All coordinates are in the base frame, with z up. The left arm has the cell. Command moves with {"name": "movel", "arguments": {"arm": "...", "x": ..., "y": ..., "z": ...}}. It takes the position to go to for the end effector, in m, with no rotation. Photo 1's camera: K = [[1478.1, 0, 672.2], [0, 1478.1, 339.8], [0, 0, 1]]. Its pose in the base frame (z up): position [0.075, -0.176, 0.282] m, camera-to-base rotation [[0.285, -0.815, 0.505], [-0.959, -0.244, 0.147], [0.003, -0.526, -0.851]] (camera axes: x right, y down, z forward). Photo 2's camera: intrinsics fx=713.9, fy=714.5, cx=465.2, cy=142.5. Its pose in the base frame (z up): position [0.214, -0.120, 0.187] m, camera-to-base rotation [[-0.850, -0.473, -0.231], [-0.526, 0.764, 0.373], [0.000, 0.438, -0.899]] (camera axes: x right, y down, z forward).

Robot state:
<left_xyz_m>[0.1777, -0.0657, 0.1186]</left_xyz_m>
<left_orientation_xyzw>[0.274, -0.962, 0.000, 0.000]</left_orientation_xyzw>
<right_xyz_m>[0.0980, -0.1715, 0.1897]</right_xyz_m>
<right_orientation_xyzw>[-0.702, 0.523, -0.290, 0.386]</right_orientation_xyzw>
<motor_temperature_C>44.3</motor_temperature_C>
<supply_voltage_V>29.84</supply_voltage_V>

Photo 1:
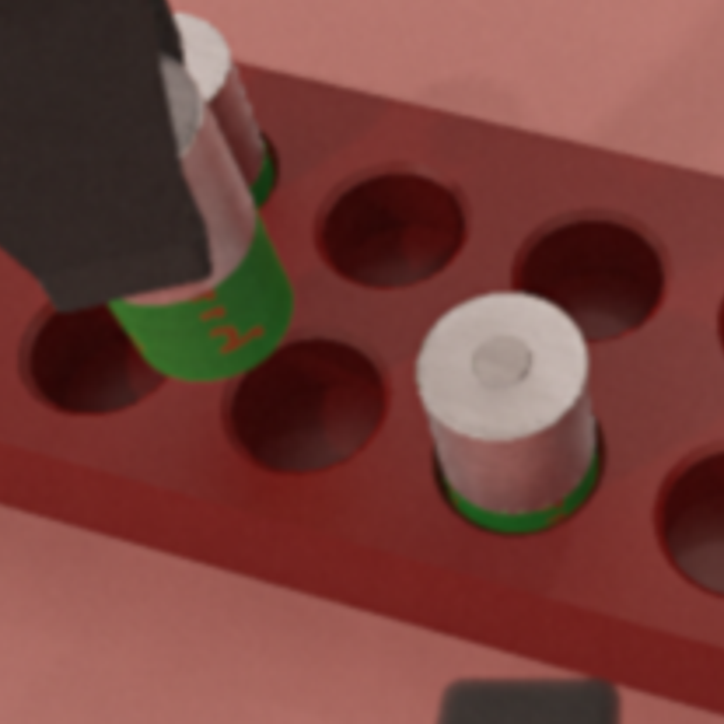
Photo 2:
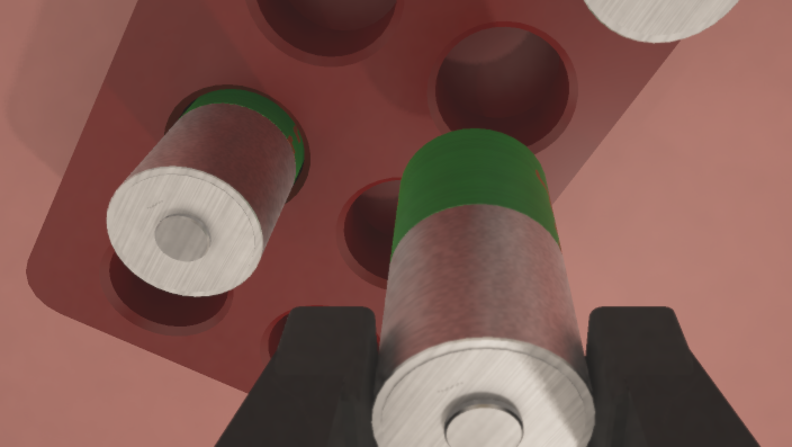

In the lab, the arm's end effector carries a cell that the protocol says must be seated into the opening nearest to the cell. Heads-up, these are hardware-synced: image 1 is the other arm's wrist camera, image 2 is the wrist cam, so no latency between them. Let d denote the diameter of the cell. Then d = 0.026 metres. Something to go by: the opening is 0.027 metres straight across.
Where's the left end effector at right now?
[0.1777, -0.0657, 0.1186]
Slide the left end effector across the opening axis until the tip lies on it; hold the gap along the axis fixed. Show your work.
Now at [0.1777, -0.0657, 0.1186]
Move by [-0.0001, -0.0112, 0.0000]
x: 0.1777 - 0.0001 = 0.1776
y: -0.0657 - 0.0112 = -0.0769
z: 0.1186 + 0.0000 = 0.1186
Final answer: {"name": "movel", "arguments": {"arm": "left", "x": 0.1776, "y": -0.0769, "z": 0.1186}}
